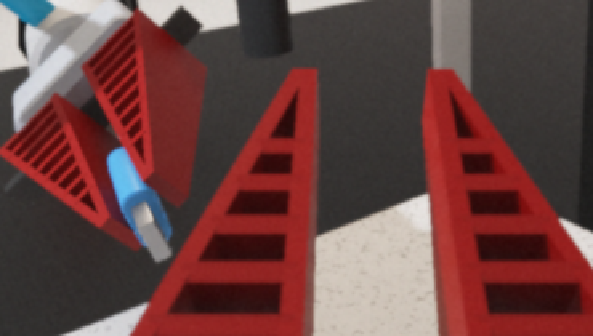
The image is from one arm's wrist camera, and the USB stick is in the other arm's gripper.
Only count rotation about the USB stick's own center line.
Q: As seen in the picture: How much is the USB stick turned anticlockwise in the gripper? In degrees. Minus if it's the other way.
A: -22

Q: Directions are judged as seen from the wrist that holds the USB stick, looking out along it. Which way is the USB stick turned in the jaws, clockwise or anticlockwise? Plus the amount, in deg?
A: 22° anticlockwise
